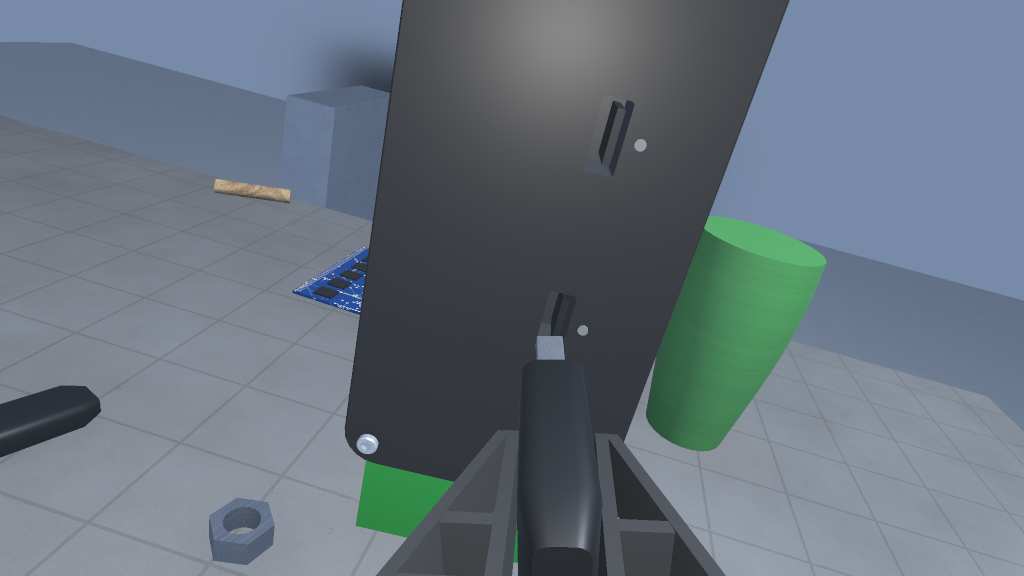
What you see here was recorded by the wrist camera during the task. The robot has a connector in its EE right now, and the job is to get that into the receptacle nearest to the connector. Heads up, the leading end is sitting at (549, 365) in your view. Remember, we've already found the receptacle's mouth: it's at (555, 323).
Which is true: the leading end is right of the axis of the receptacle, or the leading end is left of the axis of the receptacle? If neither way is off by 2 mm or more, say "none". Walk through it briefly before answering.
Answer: Leading end at (549, 365), receptacle at (555, 323)
Gap along the axis ≈ 10.5 mm
Pushed straight in, it lands at (550, 337)
Its miss has a component of 4.2 px left
Scale that way ≈ 5.25 px/mm
Offset = 4.2 / 5.25 = 0.8 mm
Final answer: none
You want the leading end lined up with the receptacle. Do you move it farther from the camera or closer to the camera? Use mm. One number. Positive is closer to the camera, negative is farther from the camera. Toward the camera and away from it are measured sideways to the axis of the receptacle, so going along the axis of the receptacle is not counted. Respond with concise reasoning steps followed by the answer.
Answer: Leading end at (549, 365), receptacle at (555, 323)
Gap along the axis ≈ 10.5 mm
Pushed straight in, it lands at (550, 337)
Its miss has a component of 14.1 px farther from the camera
Scale that way ≈ 4.67 px/mm
Offset = 14.1 / 4.67 = 3.0 mm
Final answer: 3.0
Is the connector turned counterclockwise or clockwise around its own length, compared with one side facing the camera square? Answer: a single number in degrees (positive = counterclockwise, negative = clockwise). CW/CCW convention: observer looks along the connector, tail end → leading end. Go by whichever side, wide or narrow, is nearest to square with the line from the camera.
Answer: -3
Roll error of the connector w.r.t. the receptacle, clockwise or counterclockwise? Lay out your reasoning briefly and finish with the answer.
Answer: Across its leading end, its midline runs from (536, 365) to (561, 365)
Matched to the receptacle, that would run from (536, 362) to (561, 367)
So it's rolled about 14° counterclockwise
Final answer: counterclockwise
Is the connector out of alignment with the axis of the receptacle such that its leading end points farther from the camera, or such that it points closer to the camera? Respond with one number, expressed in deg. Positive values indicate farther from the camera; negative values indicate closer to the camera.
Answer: -1
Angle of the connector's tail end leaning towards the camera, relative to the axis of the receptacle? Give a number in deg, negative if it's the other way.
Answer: -1
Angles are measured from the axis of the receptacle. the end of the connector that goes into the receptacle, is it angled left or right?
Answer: left
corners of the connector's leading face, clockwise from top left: (536, 335), (562, 335), (561, 393), (536, 393)
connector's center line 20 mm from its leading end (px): (553, 437)
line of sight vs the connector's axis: 31 deg
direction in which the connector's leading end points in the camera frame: [0.02, -0.41, 0.91]
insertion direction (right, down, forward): [0.07, -0.39, 0.92]
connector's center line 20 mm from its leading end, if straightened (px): (545, 435)
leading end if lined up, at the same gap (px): (554, 350)
